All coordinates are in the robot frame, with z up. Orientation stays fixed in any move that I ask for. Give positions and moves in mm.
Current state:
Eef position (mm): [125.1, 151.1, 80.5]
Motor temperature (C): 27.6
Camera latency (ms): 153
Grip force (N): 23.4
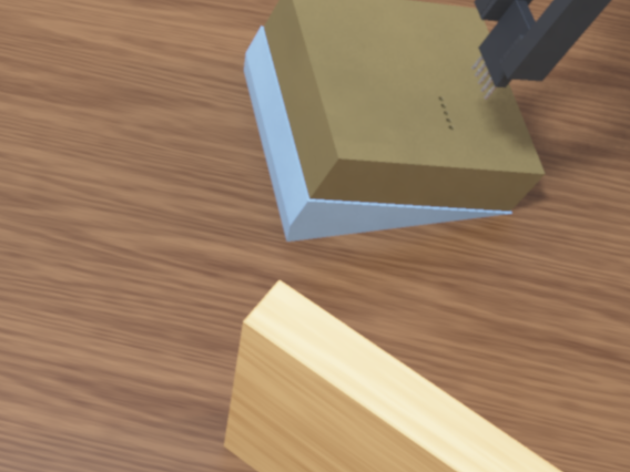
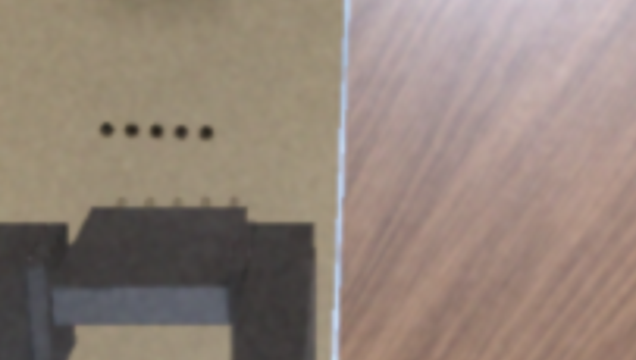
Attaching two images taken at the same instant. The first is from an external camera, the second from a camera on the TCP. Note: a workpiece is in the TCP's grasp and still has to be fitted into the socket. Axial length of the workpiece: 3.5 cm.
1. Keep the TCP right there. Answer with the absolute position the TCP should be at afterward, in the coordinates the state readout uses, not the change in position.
[125.1, 151.1, 80.5]
